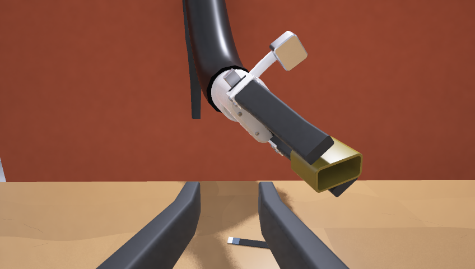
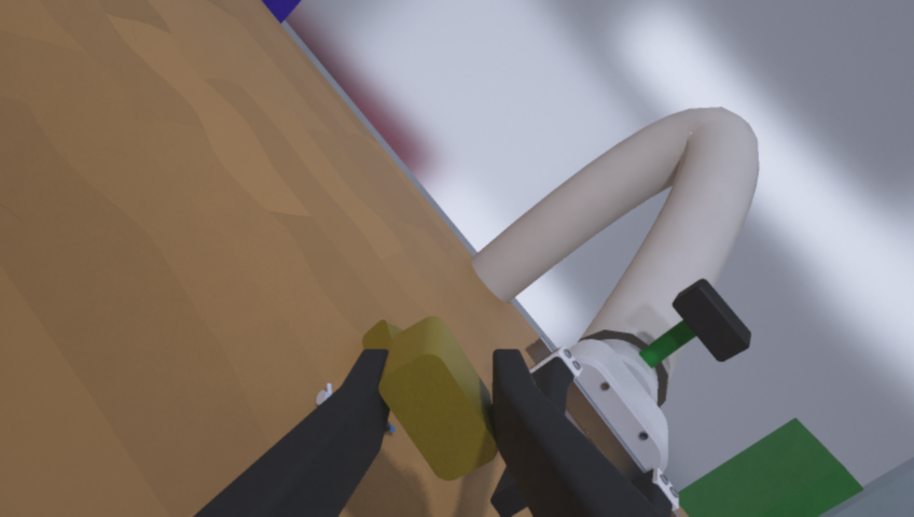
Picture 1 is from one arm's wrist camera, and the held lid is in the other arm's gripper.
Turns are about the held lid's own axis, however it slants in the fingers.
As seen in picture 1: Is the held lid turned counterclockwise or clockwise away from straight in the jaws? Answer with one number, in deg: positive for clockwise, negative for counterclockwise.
31
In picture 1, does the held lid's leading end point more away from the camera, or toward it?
toward
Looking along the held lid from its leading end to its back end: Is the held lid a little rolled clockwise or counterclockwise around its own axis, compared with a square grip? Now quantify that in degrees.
31 degrees clockwise
